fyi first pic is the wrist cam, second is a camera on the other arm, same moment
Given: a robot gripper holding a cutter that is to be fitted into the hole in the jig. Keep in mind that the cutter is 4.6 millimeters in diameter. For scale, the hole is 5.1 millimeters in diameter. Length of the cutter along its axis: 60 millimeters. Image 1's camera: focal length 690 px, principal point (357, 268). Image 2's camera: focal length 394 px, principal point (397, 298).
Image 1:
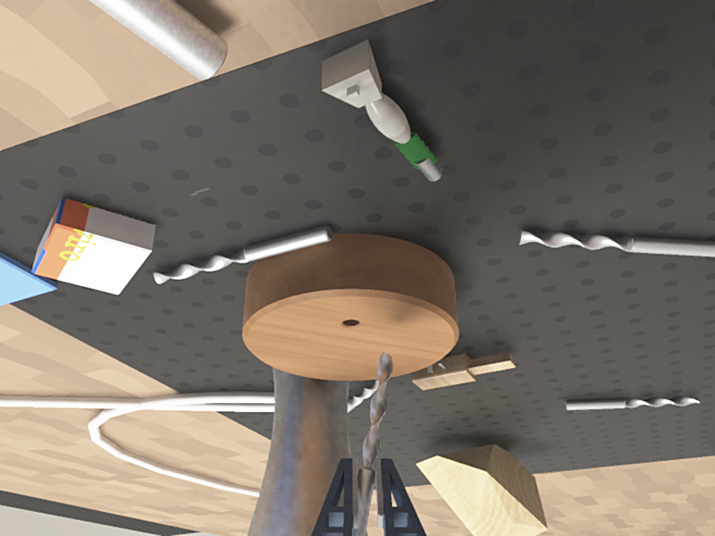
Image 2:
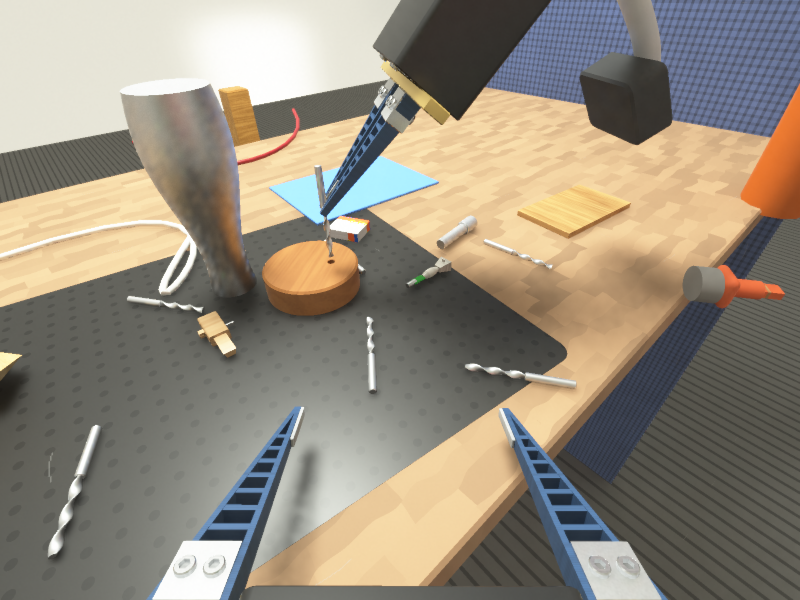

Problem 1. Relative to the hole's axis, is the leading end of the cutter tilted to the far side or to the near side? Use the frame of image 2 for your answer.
Near side

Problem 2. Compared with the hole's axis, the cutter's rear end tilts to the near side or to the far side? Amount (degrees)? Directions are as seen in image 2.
Far side, 10.8°
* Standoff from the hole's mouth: 10.4 mm
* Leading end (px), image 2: (331, 256)

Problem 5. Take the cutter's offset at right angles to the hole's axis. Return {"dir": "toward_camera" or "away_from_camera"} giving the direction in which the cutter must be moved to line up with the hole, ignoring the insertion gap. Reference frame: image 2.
{"dir": "away_from_camera"}
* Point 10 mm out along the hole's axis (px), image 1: (351, 355)
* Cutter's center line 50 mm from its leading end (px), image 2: (319, 181)
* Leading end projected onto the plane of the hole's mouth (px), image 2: (333, 269)
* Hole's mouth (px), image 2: (331, 261)
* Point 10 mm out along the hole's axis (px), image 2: (329, 249)
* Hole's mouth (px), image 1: (351, 323)
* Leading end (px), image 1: (387, 355)
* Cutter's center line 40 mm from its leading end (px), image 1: (362, 497)
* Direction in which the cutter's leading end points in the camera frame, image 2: [0.06, 0.88, 0.47]
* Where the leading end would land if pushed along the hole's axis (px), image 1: (386, 322)
